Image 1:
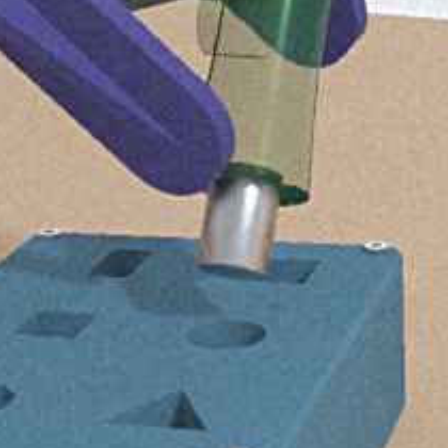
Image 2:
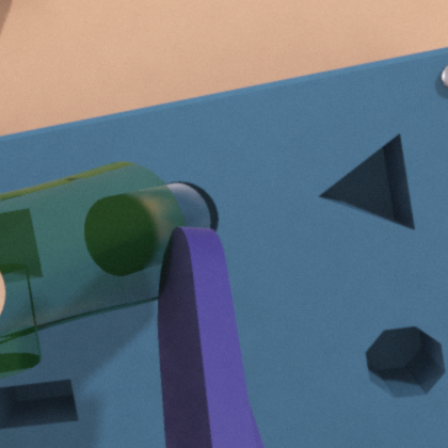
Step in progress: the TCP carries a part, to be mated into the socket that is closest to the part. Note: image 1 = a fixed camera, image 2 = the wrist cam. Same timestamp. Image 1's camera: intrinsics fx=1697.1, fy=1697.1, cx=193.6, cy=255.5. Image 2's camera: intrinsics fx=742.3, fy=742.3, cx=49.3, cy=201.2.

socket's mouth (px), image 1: (226, 334)
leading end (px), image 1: (231, 272)
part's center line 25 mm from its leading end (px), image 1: (253, 141)
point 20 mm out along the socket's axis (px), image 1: (220, 231)
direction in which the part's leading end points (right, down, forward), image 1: [-0.17, 0.97, -0.20]
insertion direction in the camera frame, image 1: [0.06, 0.95, 0.31]
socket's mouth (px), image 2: (179, 219)
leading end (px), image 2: (180, 218)
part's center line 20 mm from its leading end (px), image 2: (110, 237)
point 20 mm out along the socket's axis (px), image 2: (175, 236)
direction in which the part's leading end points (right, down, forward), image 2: [0.69, -0.14, 0.71]
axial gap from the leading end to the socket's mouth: 12.6 mm
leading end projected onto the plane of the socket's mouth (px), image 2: (182, 209)
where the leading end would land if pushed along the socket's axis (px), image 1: (234, 336)
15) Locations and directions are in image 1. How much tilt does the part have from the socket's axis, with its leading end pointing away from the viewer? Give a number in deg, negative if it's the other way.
-30
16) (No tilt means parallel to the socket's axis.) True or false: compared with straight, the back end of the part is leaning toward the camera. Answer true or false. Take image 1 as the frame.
false
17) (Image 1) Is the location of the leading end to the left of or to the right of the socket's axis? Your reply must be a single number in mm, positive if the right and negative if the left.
1.5
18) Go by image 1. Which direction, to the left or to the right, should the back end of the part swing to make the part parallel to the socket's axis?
left
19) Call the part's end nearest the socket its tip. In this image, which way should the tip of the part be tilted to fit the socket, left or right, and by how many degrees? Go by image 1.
Right, 12 degrees
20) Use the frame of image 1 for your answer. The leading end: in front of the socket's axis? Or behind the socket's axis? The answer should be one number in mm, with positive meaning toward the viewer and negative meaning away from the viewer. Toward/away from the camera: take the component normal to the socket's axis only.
1.4
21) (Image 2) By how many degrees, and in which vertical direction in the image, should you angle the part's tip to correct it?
3° down
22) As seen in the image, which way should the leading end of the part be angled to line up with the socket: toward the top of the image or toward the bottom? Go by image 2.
bottom
